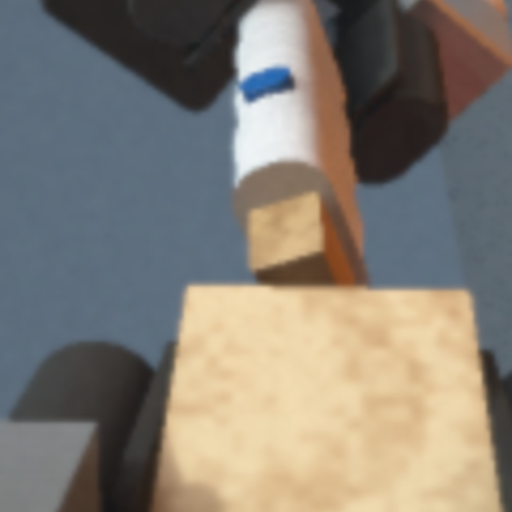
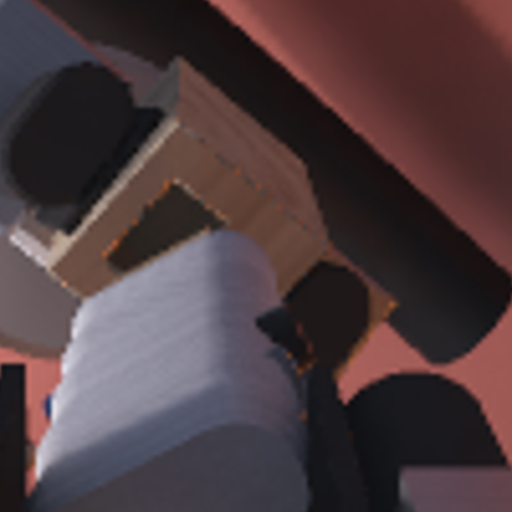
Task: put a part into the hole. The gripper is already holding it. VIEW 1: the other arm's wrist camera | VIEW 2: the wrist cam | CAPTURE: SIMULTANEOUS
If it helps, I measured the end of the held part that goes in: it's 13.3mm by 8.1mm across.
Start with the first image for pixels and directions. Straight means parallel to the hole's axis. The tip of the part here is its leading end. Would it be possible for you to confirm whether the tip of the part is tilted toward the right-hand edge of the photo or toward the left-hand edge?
It is tilted toward the right-hand edge.
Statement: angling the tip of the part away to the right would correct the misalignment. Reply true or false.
false
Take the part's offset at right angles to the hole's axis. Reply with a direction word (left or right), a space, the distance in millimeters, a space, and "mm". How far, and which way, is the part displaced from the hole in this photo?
right 2 mm
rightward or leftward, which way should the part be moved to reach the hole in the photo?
leftward
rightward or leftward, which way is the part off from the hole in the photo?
rightward
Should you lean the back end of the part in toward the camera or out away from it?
toward
